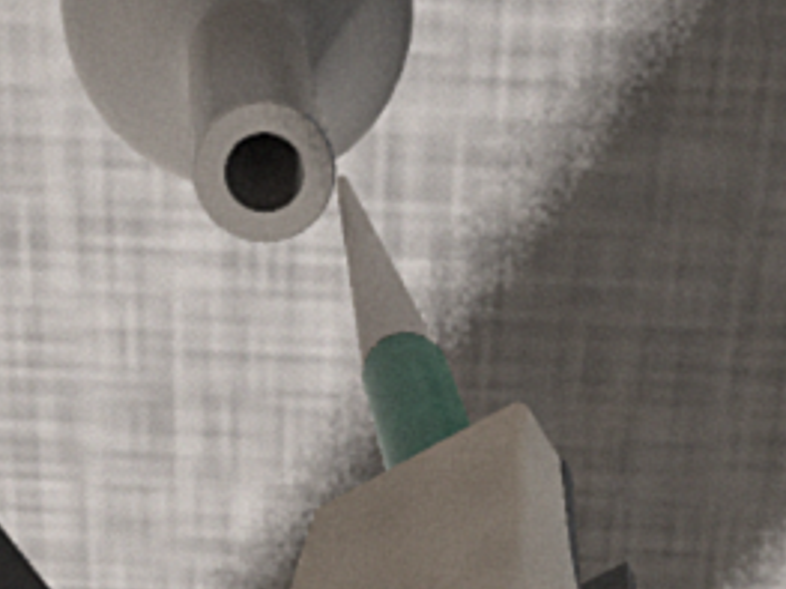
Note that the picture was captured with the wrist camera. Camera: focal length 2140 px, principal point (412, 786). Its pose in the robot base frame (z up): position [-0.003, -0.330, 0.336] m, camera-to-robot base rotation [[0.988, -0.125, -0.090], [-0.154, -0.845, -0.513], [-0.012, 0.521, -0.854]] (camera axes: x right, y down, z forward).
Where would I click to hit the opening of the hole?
(264, 172)
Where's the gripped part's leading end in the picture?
(341, 181)
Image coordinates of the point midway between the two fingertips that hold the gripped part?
(494, 570)
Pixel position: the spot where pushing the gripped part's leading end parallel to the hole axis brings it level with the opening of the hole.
(341, 181)
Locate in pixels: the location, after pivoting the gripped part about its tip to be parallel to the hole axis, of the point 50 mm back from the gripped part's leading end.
(386, 344)
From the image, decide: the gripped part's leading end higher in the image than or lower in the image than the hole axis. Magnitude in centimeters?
Lower, 0.10 cm
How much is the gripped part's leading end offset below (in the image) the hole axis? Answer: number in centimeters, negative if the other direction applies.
0.10
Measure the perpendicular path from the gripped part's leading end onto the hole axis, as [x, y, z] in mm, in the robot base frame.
[-7.4, 2.2, 0.8]
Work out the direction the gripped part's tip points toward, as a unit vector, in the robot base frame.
[-0.13, 0.04, -0.99]
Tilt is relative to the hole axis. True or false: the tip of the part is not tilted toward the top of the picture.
False
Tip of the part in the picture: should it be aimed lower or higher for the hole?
lower
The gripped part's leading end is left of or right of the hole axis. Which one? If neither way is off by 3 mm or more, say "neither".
Right
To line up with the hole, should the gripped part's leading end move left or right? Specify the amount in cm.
Left, 0.77 cm
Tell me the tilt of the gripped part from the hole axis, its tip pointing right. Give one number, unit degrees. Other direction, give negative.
-1
